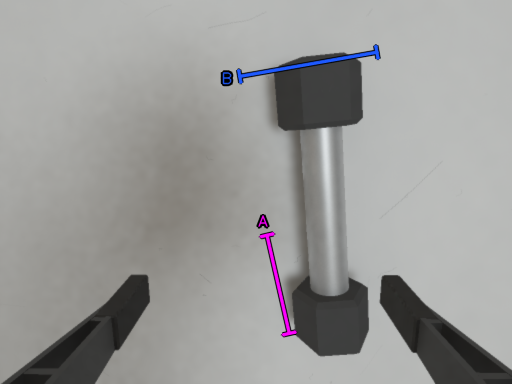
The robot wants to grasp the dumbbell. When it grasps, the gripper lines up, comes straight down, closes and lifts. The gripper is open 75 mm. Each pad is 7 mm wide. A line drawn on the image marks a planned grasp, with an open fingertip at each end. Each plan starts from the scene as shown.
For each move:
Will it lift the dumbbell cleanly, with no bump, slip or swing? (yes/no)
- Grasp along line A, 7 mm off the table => no
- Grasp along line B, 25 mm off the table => no
